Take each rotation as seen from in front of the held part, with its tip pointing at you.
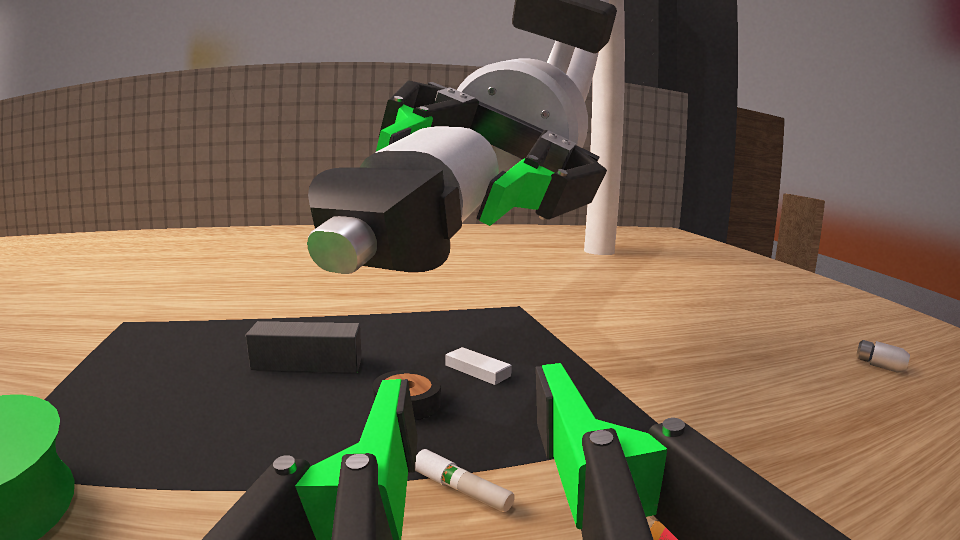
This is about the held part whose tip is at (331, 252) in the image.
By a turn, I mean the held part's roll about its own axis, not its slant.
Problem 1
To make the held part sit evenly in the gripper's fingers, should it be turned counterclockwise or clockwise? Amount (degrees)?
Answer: Clockwise, 23°
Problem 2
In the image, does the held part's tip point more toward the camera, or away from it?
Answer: Toward
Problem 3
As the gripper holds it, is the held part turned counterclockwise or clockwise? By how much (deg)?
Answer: Counterclockwise, 23°
